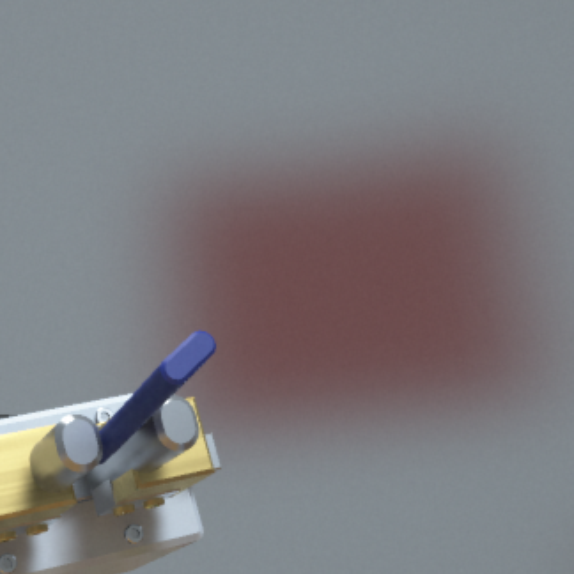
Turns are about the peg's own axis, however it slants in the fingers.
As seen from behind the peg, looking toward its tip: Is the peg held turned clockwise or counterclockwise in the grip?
Clockwise
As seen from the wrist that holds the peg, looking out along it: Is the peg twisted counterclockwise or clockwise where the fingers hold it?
Clockwise
